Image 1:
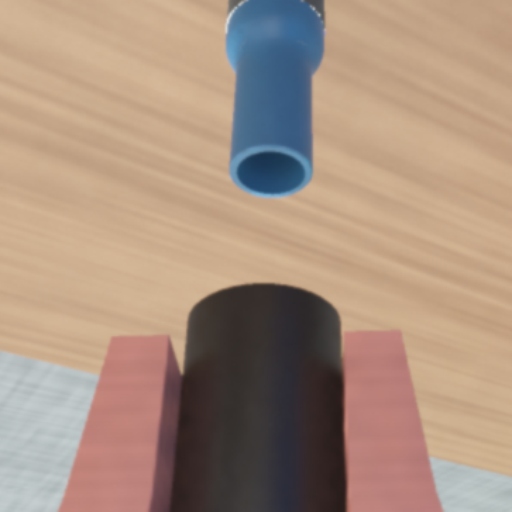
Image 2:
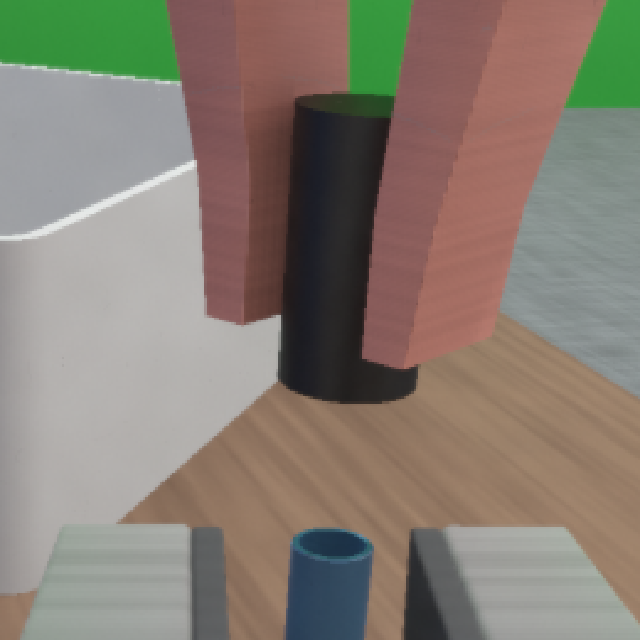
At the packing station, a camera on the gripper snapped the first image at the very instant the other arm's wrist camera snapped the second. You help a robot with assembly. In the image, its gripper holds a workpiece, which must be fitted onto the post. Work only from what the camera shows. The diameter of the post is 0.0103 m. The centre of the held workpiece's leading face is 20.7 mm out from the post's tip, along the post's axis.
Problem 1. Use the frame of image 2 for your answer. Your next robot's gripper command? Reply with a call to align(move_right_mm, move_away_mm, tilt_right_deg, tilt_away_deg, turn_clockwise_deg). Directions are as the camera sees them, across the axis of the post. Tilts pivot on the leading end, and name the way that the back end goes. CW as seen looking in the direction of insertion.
align(0.0, 0.2, 0, 0, 0)
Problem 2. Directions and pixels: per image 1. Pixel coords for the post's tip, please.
[271, 173]
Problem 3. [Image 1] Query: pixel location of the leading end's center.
[264, 321]
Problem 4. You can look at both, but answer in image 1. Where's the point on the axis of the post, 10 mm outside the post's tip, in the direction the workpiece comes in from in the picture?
[268, 240]
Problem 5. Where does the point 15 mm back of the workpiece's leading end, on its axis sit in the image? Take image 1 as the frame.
[260, 458]
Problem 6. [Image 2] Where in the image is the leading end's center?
[346, 382]
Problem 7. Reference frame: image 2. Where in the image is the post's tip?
[332, 543]
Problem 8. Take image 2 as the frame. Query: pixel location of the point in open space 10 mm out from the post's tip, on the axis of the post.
[339, 467]
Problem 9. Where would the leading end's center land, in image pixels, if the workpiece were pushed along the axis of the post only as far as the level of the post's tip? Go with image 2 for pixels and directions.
[332, 544]
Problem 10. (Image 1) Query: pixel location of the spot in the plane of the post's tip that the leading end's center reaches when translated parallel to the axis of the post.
[269, 172]
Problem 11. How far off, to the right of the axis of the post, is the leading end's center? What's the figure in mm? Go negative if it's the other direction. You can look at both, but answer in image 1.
-0.1
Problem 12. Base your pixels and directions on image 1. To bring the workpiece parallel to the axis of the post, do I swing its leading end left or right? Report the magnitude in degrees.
0 degrees
